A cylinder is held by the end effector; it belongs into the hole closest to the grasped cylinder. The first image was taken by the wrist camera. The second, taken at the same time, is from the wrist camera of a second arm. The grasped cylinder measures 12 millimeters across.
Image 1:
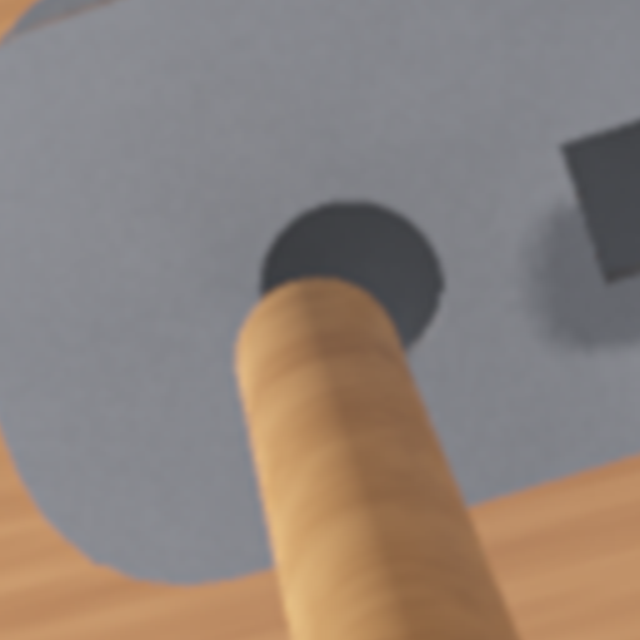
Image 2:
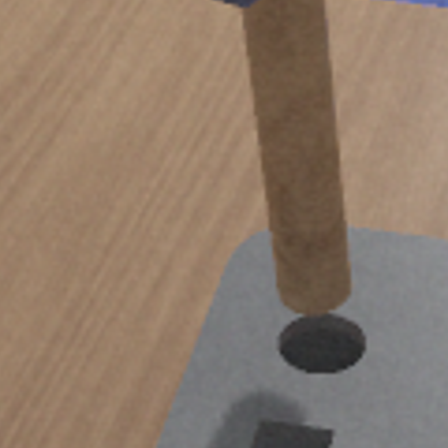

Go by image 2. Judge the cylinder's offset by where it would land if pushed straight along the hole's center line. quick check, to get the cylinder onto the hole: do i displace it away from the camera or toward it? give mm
toward the camera, 3.2 mm
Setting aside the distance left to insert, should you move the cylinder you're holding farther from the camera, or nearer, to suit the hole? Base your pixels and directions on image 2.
Nearer
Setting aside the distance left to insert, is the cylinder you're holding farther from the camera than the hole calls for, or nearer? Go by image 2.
Farther
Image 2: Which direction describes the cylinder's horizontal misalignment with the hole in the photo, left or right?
Left
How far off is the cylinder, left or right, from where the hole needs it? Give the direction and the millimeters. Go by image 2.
1.2 mm left
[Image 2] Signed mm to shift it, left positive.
-1.2 mm
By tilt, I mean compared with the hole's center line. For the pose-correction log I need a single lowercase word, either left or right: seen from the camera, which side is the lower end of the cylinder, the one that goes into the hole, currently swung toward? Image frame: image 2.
right
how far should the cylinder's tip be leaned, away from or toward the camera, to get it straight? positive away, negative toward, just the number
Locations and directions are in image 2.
-7°
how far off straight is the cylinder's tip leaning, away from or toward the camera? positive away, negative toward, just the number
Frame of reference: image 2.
+7°
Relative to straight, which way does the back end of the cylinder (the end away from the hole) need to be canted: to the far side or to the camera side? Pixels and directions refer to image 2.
Far side
